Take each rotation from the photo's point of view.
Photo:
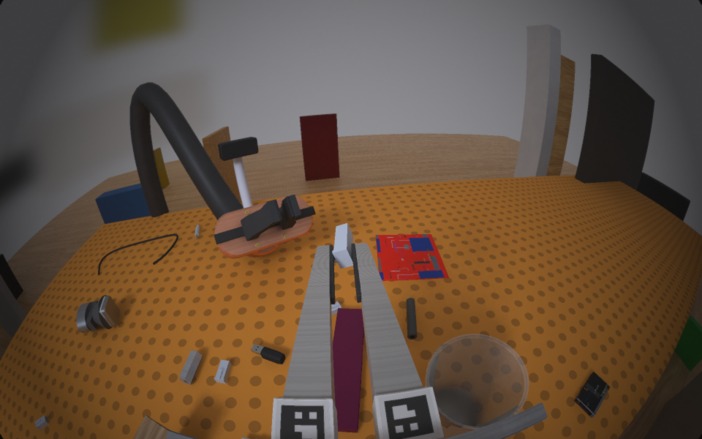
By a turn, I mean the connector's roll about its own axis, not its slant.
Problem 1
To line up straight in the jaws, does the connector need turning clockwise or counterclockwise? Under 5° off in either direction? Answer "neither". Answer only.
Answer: clockwise

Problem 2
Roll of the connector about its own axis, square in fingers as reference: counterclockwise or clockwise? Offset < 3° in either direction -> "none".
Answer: counterclockwise
